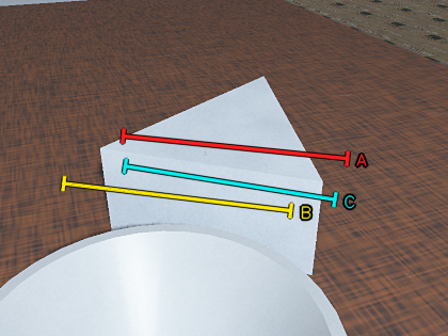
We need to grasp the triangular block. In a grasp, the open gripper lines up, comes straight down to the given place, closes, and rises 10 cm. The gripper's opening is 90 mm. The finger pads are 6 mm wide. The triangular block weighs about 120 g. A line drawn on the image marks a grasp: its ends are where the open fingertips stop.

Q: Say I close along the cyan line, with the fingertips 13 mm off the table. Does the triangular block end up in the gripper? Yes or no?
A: Yes
